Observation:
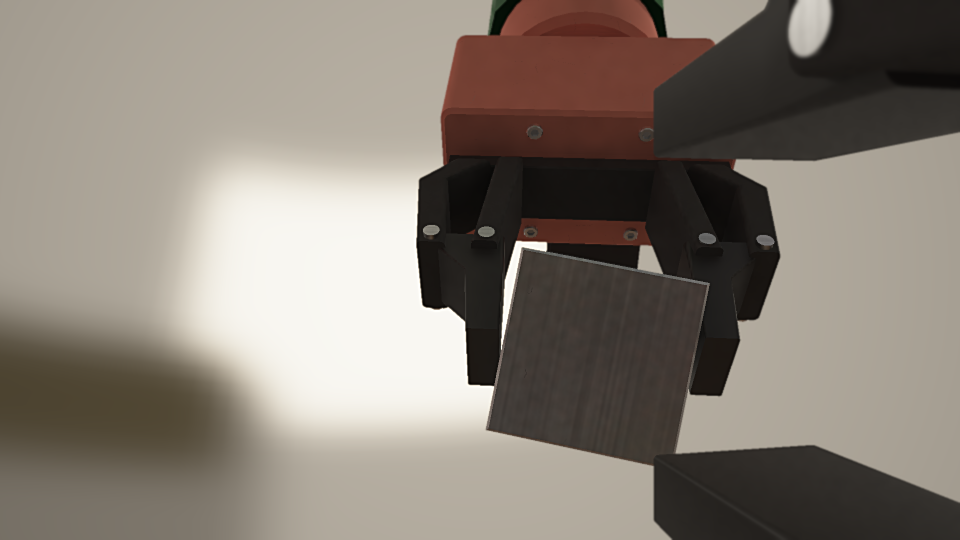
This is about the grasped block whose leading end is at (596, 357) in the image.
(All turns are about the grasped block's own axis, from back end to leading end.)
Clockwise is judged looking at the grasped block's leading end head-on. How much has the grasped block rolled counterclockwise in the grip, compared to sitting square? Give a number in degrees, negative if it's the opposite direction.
-9
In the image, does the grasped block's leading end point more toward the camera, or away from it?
toward
